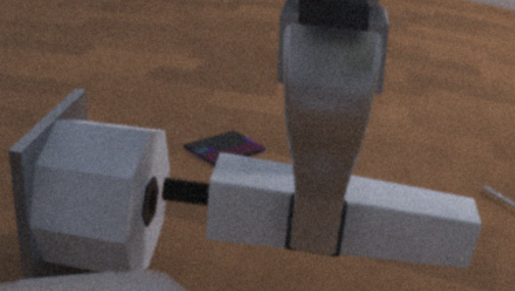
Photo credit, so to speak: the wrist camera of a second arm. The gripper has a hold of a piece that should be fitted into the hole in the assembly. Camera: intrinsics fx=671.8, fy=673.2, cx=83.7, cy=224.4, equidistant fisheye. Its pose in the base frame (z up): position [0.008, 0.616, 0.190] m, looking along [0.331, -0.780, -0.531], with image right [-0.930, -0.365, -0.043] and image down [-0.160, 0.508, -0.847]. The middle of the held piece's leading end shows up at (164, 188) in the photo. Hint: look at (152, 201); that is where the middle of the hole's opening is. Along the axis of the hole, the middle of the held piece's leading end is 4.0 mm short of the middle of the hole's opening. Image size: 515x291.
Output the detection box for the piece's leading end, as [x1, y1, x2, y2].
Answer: [161, 176, 167, 200]

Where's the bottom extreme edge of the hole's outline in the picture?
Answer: (150, 214)

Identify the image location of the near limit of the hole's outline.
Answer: (149, 201)

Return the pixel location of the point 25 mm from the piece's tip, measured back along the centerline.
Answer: (241, 199)

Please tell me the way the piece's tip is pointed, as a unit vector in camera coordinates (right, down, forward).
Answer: [-0.94, -0.14, 0.30]

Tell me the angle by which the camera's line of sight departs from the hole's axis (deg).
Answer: 76°

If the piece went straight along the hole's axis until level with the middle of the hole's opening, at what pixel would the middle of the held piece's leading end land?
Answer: (152, 186)

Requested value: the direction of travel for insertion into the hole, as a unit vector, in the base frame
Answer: [1.00, 0.00, 0.00]

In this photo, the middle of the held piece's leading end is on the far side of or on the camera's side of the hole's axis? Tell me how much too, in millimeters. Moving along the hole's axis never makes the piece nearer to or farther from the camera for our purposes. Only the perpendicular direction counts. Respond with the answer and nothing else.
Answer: Camera's side, 3 mm

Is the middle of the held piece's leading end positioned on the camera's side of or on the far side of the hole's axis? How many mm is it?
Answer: Camera's side, 3 mm

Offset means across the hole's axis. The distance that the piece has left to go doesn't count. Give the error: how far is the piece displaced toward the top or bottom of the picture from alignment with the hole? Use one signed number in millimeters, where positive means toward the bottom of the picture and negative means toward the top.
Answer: -5 mm

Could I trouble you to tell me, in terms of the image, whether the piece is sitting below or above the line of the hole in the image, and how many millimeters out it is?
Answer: Above, 5 mm

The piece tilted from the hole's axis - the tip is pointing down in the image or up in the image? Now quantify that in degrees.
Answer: Down, 1°

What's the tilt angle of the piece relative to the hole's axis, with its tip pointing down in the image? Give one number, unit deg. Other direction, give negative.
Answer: 1

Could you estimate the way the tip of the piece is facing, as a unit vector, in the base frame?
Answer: [1.00, 0.04, 0.00]

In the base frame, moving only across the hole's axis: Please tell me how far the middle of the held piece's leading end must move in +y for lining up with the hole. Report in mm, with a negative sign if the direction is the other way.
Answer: 0

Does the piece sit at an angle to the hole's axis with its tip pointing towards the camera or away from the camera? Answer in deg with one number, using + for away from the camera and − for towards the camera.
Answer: -2

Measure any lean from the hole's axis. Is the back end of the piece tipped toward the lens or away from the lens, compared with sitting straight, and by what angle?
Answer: Away from the lens, 2°

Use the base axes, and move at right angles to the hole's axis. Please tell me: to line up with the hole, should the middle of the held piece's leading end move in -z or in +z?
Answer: -z
